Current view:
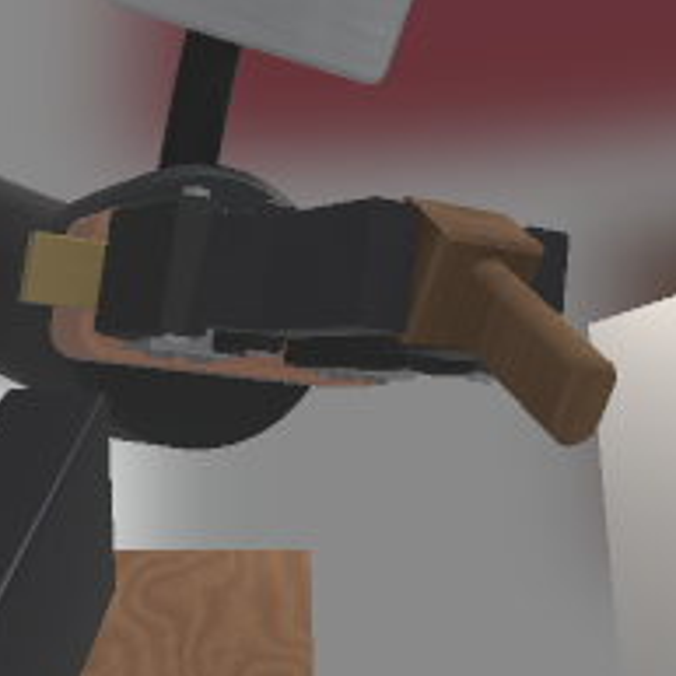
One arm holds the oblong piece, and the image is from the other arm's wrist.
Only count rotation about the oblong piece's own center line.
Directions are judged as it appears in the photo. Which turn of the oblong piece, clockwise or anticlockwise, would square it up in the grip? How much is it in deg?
anticlockwise, 0.6°
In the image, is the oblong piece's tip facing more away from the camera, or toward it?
toward
